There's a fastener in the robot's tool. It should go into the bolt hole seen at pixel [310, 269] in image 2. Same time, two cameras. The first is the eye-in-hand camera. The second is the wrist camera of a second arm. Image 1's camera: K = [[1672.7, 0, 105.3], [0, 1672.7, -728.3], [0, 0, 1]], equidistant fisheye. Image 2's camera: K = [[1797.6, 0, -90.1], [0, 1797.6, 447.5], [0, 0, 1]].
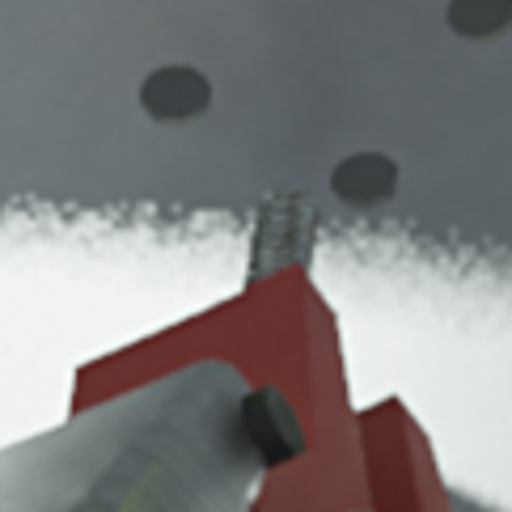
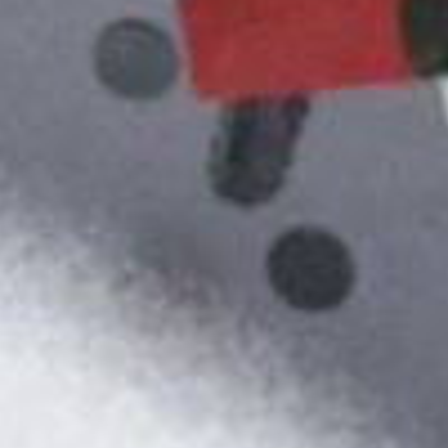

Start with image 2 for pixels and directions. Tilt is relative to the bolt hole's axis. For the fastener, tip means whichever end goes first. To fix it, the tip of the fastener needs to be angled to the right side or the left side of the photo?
It needs to be angled to the left side.
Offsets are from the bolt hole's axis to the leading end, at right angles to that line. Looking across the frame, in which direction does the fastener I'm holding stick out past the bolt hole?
To the left.
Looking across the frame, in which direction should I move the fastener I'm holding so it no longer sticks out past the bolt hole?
To the right.
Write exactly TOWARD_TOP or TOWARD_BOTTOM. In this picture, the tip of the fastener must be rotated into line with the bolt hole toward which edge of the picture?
TOWARD_TOP
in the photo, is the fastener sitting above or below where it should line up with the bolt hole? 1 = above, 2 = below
1
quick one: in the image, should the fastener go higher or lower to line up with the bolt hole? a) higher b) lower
b
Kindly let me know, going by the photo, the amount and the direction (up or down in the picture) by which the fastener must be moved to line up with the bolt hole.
Down, 5 mm
